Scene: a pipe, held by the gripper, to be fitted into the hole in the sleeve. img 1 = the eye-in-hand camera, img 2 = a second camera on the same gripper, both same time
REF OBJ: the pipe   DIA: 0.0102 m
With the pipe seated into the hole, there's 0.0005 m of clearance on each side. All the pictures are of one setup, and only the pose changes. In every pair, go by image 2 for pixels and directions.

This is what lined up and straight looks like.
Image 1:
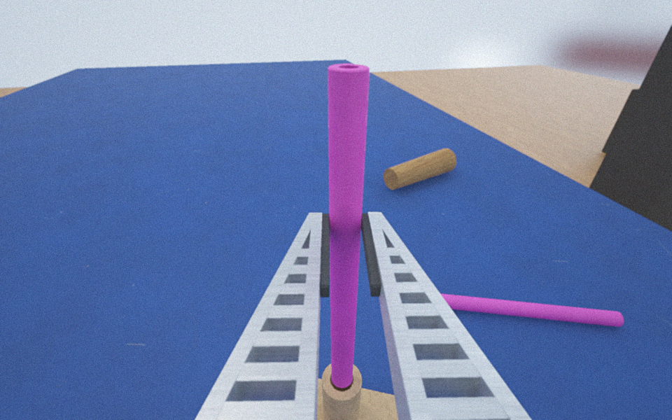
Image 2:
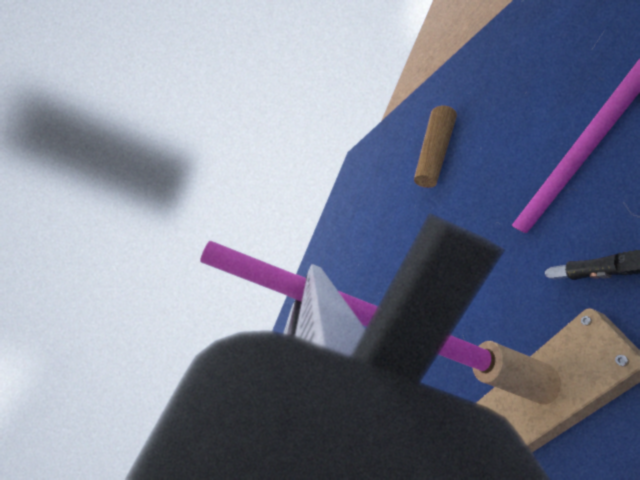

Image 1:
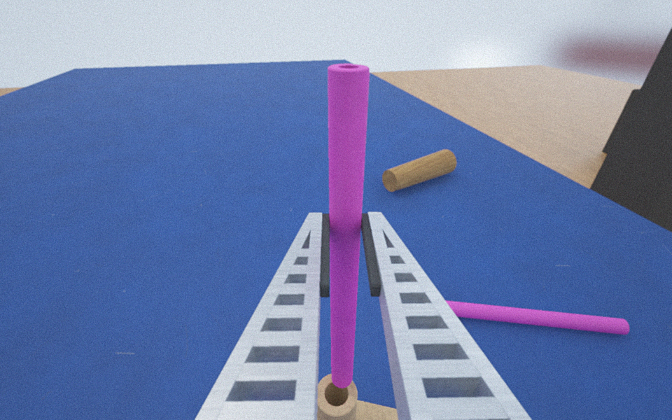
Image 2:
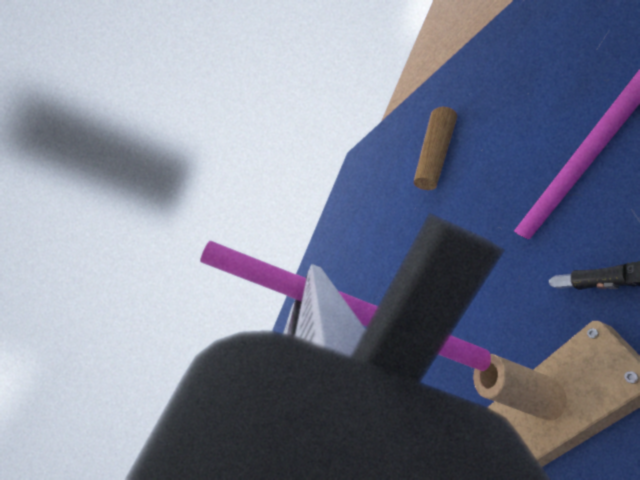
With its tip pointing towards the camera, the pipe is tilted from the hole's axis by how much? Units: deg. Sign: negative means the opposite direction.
0
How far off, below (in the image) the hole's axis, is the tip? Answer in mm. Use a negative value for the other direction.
-6
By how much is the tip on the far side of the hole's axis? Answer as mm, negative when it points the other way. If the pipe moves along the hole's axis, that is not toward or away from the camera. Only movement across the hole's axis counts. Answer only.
5
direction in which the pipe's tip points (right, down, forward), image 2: [0.92, 0.38, 0.13]

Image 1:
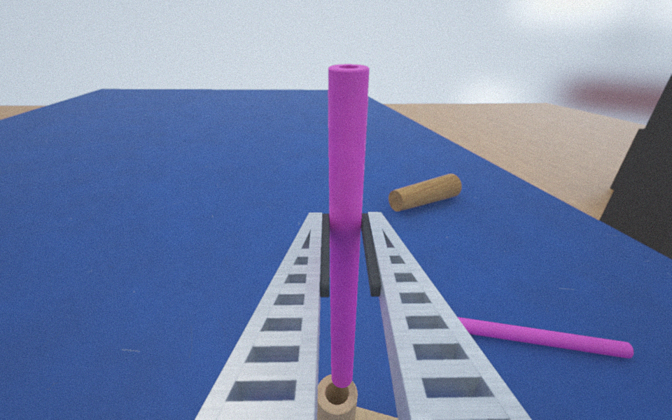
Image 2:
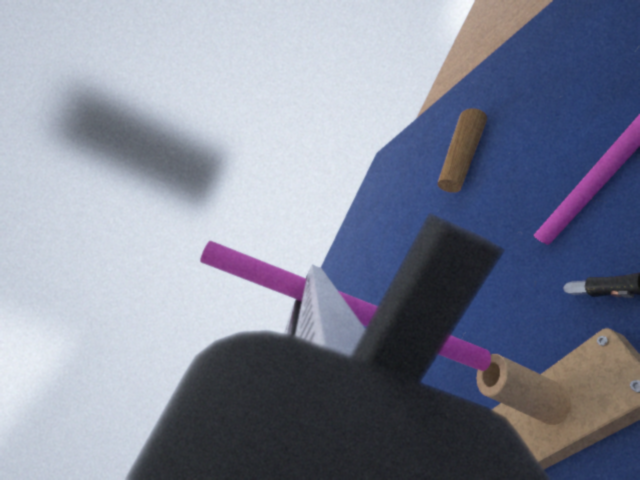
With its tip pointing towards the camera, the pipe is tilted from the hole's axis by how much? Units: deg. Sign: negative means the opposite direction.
-4
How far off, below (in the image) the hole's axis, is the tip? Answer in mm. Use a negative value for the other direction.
-5
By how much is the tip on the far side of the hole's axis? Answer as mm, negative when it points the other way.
4
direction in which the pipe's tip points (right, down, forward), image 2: [0.92, 0.38, 0.13]

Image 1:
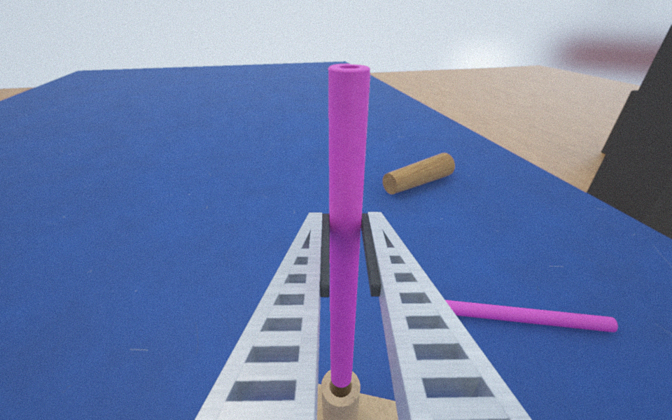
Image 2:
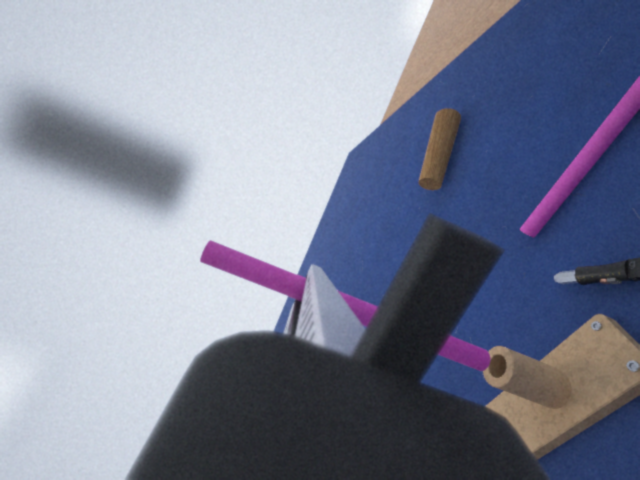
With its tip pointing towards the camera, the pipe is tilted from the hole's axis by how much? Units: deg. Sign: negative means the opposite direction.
0
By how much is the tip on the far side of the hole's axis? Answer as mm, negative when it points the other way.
0
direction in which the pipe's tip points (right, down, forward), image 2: [0.91, 0.38, 0.13]

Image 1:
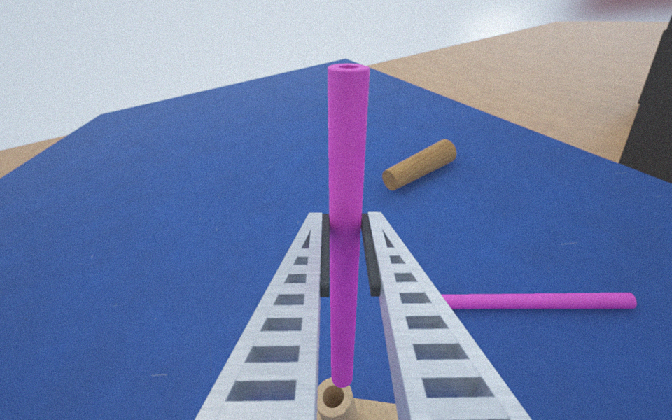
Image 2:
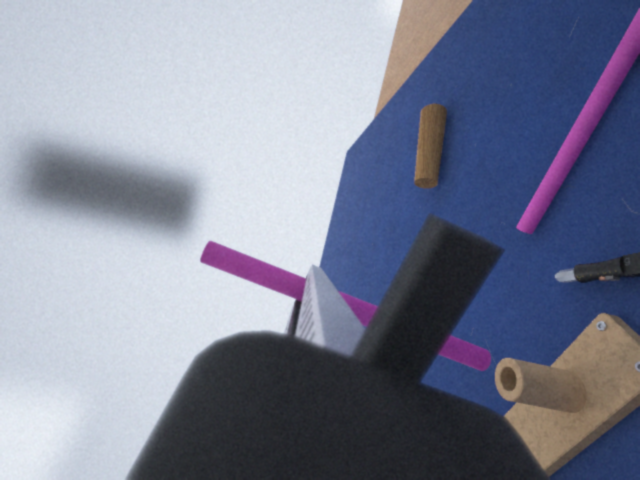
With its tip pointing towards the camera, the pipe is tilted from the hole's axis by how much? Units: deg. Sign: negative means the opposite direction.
-5
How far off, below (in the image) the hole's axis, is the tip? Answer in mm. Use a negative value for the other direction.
-6
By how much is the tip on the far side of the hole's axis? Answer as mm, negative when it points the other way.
-3
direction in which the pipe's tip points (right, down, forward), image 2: [0.92, 0.38, 0.13]
